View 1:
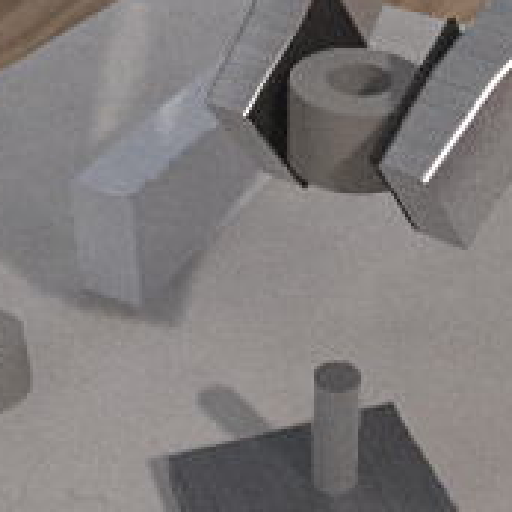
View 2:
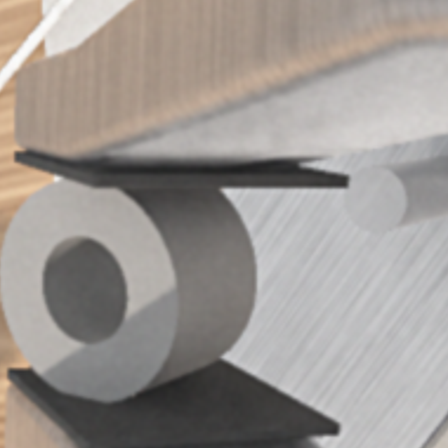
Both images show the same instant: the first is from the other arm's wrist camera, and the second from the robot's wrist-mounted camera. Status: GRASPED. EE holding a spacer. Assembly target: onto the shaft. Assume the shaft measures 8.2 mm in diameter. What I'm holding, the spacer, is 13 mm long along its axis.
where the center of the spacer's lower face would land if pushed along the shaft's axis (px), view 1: (347, 386)
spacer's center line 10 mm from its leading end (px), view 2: (105, 283)
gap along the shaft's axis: 44.5 mm
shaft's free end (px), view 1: (337, 376)
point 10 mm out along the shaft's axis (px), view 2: (338, 206)
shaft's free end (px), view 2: (374, 199)

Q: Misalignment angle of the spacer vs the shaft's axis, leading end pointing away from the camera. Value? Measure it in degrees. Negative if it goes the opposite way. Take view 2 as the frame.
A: -2

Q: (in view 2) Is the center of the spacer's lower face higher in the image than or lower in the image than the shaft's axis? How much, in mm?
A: 2.4 mm lower

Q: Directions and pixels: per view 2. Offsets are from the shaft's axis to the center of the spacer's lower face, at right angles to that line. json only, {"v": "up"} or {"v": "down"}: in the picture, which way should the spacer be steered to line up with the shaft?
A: {"v": "up"}
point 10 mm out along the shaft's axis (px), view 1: (338, 330)

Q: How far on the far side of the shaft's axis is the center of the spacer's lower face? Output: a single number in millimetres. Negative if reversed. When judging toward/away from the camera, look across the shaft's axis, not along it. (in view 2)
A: 1.7

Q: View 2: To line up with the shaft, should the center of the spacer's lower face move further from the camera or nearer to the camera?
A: nearer
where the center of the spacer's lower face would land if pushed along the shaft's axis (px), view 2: (366, 221)
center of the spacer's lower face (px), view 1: (354, 157)
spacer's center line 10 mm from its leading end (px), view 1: (358, 99)

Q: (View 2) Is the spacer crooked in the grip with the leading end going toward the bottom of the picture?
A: no
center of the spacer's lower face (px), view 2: (169, 266)
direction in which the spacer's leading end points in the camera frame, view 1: [-0.04, 0.72, 0.69]

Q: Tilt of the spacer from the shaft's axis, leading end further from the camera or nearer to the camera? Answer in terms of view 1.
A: further

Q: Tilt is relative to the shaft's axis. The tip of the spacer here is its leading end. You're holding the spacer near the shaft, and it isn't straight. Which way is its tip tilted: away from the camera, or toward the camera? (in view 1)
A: away
